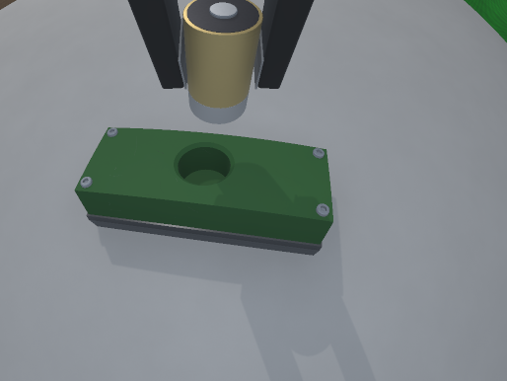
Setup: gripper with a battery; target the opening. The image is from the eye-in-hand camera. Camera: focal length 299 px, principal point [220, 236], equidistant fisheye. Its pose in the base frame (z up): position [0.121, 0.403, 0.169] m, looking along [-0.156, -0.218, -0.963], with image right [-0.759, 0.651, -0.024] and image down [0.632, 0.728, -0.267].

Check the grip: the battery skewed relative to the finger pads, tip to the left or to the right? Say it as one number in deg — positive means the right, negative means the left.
-2

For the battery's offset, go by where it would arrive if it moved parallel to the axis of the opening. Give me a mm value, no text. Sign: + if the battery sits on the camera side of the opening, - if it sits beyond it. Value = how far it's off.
-5.4

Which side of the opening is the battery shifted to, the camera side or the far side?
The far side, 5.4 mm.

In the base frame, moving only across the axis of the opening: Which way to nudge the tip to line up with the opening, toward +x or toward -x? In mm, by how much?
+x, 8.9 mm

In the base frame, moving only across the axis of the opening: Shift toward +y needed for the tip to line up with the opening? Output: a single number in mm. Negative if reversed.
-0.5

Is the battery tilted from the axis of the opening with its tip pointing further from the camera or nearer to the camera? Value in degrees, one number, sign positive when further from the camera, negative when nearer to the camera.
17

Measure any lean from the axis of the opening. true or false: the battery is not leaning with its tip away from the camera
false

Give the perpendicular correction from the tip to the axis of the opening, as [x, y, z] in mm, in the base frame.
[8.9, -0.5, 1.6]

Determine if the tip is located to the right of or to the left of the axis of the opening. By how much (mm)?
Right, 7.2 mm

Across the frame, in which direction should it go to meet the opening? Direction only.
left

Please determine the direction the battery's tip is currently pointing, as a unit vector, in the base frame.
[0.02, -0.08, -1.00]

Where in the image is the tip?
[217, 101]

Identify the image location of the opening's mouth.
[204, 162]

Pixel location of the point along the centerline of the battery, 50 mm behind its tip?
[223, 12]

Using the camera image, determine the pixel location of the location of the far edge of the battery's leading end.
[217, 81]

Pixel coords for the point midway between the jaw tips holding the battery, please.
[220, 68]

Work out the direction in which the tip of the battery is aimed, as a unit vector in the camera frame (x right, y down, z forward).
[-0.04, 0.22, 0.97]

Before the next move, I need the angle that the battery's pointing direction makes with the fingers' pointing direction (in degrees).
13 degrees

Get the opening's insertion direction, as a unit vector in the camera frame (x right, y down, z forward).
[-0.01, 0.50, 0.87]

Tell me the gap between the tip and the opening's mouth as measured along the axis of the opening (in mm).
34.7 mm

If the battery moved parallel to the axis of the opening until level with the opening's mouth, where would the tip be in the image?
[217, 154]

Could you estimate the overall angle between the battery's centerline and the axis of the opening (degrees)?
17 degrees
